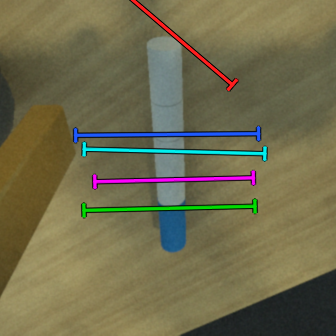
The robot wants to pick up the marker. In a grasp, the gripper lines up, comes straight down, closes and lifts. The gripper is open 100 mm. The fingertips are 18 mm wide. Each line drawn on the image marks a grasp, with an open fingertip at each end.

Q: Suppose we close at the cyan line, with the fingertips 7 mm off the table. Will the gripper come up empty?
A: No.
